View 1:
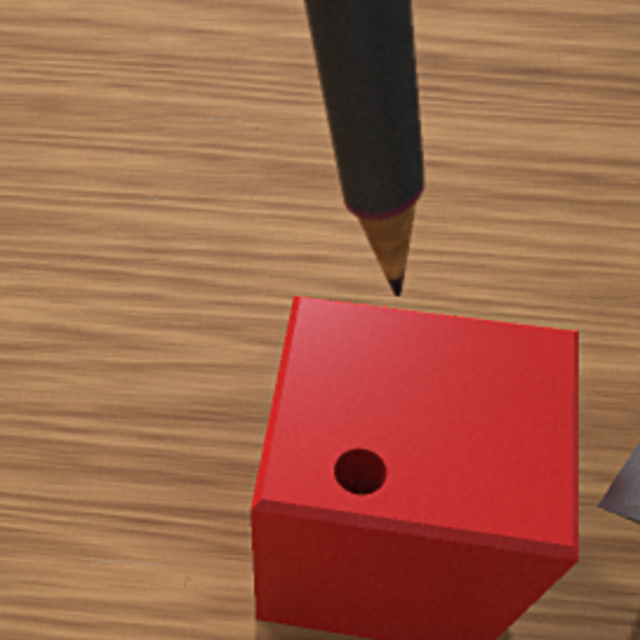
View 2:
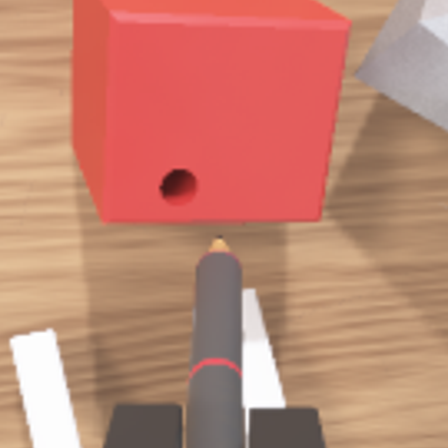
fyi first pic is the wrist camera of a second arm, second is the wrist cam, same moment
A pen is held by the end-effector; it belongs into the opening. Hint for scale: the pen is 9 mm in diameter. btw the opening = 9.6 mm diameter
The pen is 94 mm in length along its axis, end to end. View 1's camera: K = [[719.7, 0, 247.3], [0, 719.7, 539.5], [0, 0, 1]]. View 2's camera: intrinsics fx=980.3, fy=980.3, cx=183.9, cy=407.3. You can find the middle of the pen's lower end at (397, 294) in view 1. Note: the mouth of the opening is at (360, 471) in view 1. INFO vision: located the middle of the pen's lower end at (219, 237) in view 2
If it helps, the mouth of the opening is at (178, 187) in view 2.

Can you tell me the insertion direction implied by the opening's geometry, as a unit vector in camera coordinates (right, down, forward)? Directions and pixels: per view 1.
[0.03, 0.40, 0.91]
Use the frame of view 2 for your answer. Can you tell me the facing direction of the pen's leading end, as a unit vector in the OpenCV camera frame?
[0.04, -0.55, 0.84]
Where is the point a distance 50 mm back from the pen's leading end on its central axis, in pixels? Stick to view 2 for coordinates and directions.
(216, 357)
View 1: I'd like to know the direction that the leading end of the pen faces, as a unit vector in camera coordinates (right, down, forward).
[0.28, 0.40, 0.87]
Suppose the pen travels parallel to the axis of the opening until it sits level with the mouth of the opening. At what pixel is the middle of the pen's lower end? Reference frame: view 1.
(361, 453)
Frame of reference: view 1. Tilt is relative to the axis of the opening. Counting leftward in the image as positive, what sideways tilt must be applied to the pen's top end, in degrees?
-14.5°
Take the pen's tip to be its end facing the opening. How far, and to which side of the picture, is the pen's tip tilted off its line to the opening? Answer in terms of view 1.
14.5° to the right
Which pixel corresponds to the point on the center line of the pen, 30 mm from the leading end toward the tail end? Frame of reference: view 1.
(367, 71)
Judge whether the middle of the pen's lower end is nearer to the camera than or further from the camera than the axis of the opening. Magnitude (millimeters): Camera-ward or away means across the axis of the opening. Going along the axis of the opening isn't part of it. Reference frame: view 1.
further, 3.7 mm
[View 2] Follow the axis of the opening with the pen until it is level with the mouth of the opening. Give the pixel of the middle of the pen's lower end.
(178, 172)
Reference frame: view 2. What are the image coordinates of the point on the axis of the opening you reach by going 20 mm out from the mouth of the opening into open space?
(197, 217)
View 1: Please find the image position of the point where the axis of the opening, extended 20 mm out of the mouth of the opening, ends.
(375, 408)
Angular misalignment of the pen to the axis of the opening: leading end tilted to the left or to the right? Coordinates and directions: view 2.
right
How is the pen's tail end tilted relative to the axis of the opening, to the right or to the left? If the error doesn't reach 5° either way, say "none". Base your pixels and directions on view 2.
left
